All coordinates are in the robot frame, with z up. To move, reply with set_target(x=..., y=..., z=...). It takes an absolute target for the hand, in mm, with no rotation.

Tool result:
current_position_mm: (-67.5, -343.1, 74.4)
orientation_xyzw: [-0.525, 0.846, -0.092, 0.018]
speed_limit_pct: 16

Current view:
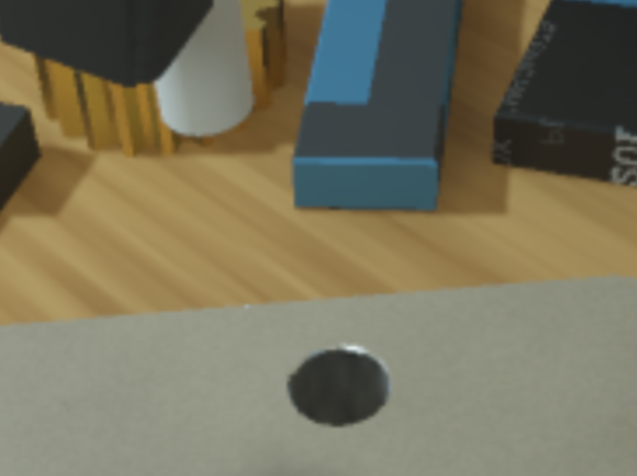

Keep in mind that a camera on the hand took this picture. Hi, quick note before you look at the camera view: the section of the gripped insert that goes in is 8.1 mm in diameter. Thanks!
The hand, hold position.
set_target(x=-67.5, y=-343.1, z=74.4)
